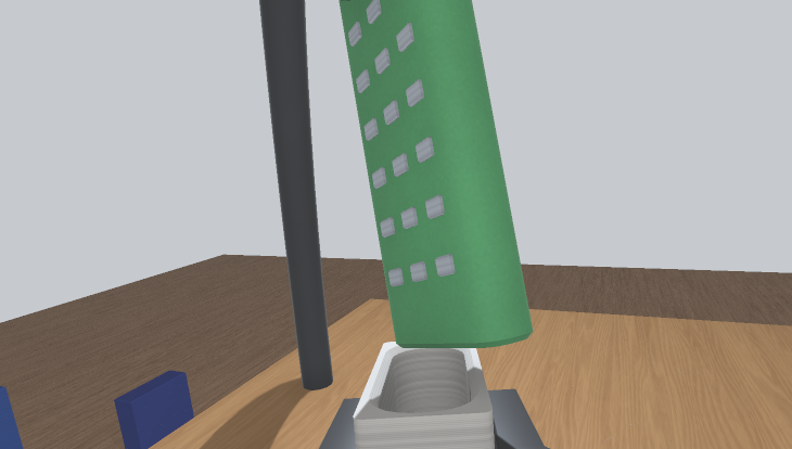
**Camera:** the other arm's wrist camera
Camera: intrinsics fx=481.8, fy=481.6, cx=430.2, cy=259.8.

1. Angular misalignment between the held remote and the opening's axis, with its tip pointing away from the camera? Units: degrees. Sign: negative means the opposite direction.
-9.4
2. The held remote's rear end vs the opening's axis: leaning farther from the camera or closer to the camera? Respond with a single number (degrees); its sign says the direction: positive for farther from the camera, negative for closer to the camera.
9.4
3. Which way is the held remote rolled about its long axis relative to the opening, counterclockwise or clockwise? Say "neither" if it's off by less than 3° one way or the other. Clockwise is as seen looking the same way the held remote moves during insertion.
Counterclockwise
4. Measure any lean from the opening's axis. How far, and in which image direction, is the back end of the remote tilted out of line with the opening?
6.1° to the left
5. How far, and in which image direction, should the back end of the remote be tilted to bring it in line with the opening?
6.1° to the right
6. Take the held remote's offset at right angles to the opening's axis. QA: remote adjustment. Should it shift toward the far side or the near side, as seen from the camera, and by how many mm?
Far side, 3.9 mm
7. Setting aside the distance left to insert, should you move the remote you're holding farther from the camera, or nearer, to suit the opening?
Farther
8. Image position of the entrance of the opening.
(426, 369)
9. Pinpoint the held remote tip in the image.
(458, 342)
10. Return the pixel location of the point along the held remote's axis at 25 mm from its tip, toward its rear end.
(439, 233)
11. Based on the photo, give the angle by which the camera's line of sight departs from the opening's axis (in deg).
71.6
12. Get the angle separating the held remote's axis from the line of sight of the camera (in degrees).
83.5
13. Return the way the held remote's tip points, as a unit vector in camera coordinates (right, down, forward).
[0.17, 0.98, -0.06]
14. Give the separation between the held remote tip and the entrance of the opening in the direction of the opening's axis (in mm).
6.9
